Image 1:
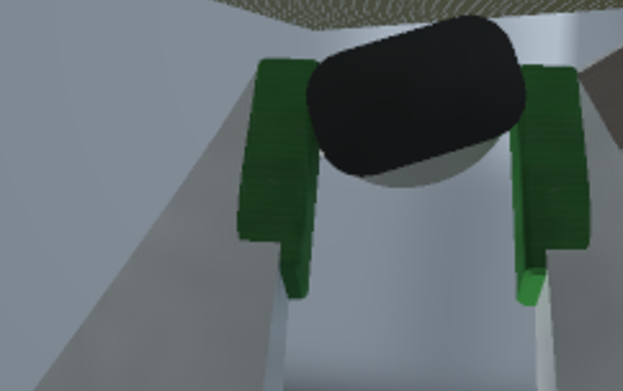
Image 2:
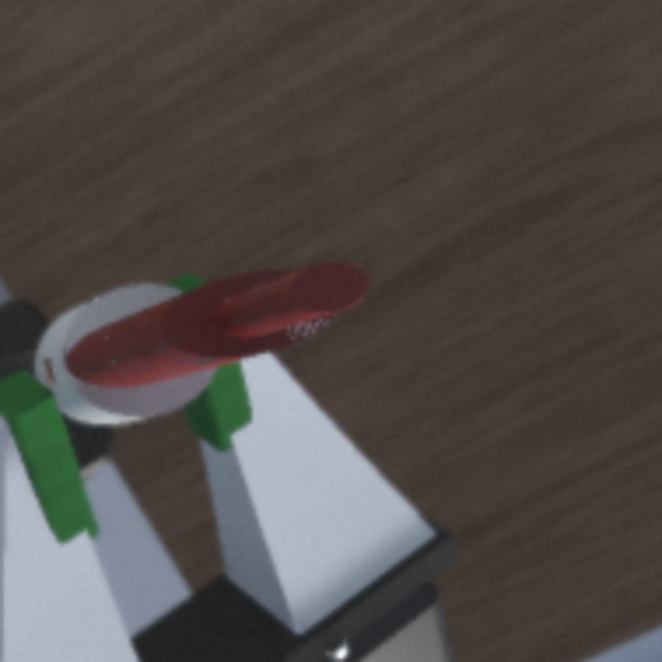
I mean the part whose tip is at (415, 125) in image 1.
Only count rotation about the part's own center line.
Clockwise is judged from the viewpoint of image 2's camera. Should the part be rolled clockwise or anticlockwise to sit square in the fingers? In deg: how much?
18° anticlockwise
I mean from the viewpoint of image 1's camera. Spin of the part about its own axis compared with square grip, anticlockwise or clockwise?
anticlockwise
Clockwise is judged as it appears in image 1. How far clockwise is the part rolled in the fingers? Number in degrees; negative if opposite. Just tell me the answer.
-18
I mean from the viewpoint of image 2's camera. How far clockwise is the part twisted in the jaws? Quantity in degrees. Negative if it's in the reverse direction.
18
